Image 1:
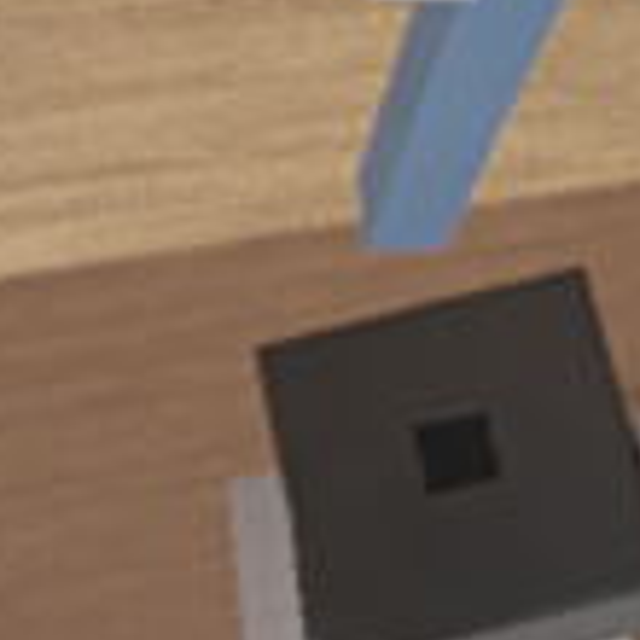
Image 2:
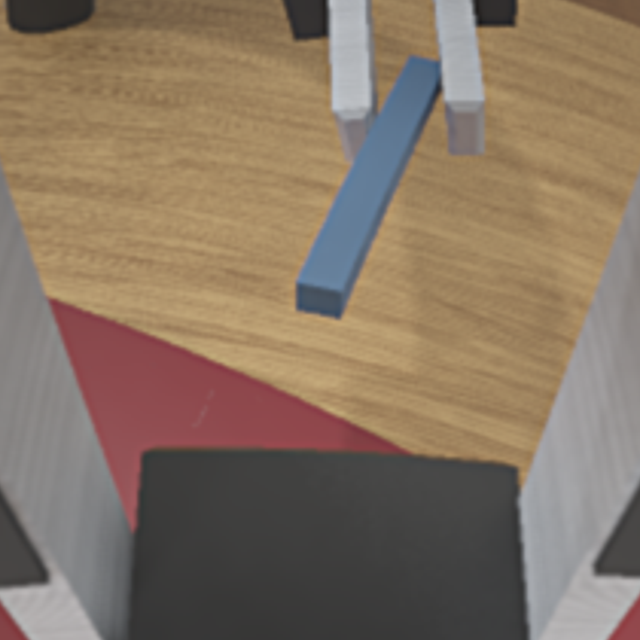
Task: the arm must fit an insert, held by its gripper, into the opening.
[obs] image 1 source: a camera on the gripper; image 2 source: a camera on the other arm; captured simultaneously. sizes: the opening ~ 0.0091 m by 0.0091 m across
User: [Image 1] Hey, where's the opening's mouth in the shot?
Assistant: (456, 450)

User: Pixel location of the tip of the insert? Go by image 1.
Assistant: (401, 212)

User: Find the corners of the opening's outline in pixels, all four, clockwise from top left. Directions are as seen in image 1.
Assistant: (411, 425), (483, 406), (501, 476), (428, 495)

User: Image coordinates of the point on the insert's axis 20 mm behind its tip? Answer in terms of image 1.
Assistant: (443, 106)

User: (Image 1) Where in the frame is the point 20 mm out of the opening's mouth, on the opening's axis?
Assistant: (443, 399)

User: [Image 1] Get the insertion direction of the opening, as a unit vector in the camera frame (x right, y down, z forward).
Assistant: [-0.09, 0.37, 0.92]

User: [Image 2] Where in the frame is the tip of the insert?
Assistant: (318, 301)

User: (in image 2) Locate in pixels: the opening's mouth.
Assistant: (318, 526)

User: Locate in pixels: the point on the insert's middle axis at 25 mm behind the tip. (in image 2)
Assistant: (359, 210)

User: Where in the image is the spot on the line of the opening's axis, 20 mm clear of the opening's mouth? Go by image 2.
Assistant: (319, 406)

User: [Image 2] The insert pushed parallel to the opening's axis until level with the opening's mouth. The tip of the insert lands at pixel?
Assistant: (315, 553)

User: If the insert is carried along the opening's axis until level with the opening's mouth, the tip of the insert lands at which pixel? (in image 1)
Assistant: (440, 377)

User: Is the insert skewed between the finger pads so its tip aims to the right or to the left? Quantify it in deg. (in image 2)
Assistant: 16° left

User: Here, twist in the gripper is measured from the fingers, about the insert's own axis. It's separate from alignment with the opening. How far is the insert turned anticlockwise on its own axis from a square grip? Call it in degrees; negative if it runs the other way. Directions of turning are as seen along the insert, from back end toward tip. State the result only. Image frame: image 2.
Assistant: +10

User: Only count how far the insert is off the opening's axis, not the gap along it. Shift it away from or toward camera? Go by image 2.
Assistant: Toward

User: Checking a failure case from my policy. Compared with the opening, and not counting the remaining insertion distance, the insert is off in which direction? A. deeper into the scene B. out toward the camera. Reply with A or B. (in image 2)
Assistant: A

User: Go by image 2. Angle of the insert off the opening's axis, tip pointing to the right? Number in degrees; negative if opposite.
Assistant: -16

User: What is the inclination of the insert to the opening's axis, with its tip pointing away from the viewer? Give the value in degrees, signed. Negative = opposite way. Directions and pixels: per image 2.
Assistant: -1
